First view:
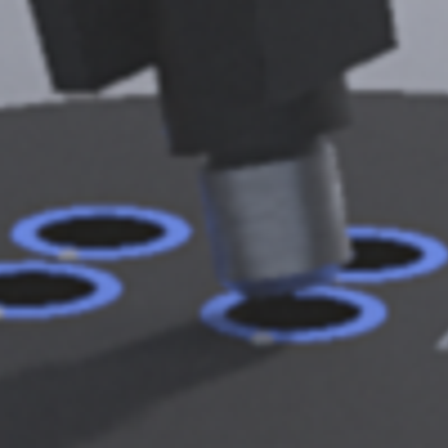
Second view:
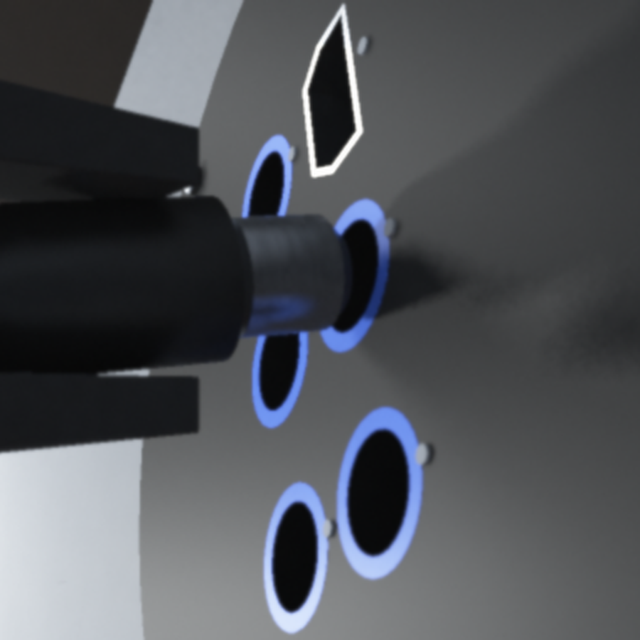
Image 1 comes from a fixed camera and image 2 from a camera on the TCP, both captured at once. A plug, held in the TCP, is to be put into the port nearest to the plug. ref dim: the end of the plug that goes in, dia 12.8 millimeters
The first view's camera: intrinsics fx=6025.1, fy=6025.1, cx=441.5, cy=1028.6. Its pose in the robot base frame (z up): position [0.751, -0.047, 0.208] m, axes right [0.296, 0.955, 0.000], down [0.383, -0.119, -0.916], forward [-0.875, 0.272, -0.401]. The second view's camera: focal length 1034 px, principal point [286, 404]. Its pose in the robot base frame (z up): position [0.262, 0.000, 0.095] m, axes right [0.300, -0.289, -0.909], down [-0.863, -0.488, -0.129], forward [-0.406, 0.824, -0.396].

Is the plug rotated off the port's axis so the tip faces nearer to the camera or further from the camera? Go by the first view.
Nearer
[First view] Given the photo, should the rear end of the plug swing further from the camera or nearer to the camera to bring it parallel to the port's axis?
Nearer
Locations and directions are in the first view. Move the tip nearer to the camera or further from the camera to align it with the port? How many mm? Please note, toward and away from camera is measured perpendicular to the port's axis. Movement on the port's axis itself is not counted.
1 mm further
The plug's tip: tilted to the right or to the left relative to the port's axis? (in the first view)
Right
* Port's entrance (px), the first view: [293, 313]
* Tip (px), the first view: [287, 288]
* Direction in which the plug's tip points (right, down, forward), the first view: [0.16, 0.96, 0.23]
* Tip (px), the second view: [333, 271]
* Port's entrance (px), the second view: [350, 276]
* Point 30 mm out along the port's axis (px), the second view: [88, 223]
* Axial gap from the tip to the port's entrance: 3 mm
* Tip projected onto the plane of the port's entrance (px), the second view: [353, 275]
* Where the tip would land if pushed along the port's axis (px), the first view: [287, 314]
